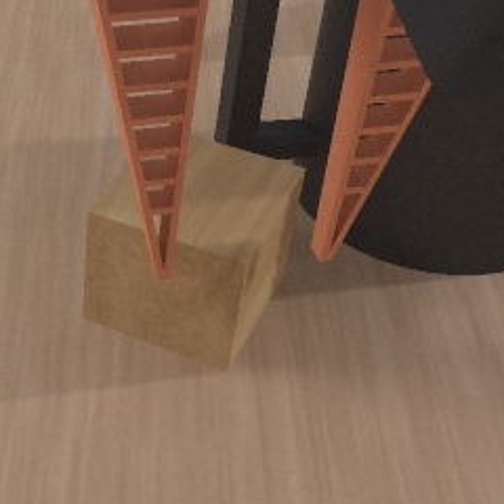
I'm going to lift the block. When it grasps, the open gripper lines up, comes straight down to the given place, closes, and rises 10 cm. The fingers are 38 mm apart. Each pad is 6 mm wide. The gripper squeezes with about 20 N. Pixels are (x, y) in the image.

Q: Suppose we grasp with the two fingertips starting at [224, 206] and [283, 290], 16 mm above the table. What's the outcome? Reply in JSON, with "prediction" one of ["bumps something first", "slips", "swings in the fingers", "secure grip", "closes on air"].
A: {"prediction": "bumps something first"}
